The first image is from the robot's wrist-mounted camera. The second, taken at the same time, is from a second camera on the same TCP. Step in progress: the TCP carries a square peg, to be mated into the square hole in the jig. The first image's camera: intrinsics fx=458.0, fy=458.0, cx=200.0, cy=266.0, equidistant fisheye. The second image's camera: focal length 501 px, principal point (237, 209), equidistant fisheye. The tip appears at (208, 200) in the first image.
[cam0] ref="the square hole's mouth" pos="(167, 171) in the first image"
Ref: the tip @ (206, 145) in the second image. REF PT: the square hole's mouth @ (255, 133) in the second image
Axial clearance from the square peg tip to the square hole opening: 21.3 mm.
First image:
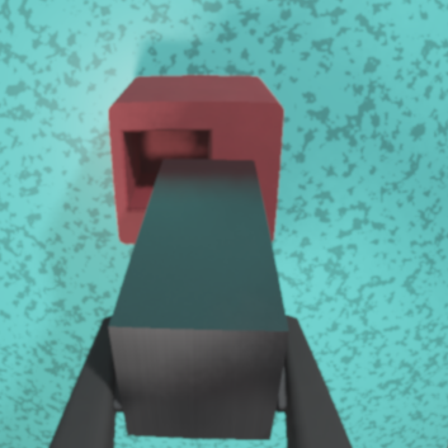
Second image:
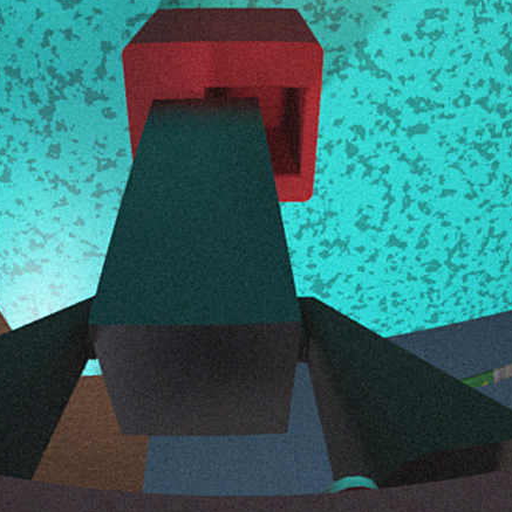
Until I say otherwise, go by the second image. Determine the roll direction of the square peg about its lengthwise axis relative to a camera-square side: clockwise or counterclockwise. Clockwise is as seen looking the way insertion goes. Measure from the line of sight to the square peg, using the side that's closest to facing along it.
Counterclockwise

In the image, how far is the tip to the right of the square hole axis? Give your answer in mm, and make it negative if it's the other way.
-18

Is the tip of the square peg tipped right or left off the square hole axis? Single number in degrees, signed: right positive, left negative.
-2

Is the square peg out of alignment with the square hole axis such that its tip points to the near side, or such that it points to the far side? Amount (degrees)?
Near side, 1 degree

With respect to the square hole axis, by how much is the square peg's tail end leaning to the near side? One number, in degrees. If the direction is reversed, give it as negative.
-1

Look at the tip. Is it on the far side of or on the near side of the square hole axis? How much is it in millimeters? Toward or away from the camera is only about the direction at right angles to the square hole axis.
Near side, 4 mm

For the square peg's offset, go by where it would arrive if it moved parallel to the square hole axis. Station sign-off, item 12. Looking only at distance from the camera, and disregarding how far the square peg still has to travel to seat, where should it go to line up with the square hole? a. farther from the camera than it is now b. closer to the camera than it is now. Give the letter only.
a
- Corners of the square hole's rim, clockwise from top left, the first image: (122, 132), (210, 130), (209, 210), (128, 210)
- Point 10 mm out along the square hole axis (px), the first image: (165, 180)
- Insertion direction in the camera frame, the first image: [0.00, -0.54, 0.84]
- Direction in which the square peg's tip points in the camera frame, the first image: [0.04, -0.53, 0.85]
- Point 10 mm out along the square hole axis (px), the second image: (256, 143)
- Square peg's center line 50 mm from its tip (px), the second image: (203, 225)
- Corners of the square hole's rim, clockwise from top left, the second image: (206, 87), (306, 88), (300, 175), (208, 175)
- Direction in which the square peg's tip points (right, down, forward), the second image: [-0.04, -0.55, 0.83]
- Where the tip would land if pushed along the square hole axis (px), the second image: (209, 122)
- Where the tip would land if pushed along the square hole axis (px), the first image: (207, 181)
